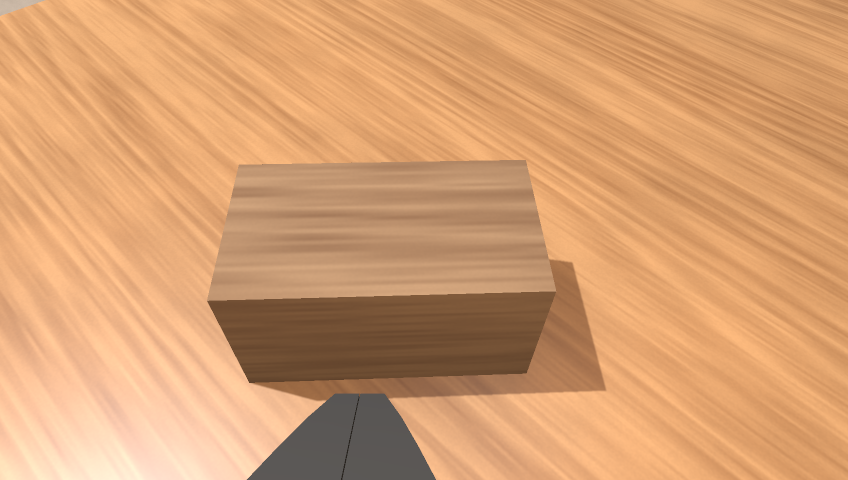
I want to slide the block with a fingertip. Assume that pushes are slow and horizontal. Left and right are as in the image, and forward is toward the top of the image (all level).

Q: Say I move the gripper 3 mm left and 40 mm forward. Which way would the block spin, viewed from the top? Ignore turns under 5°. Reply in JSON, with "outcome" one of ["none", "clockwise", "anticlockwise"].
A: {"outcome": "clockwise"}

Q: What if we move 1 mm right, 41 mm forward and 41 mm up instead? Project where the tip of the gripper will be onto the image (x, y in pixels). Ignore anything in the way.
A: (367, 122)

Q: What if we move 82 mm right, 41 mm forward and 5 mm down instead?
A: (700, 272)

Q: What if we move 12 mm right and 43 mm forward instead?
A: (422, 253)

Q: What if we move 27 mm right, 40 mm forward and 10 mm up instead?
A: (489, 237)

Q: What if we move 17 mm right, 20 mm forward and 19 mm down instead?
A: (441, 372)

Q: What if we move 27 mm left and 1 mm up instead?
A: (220, 422)
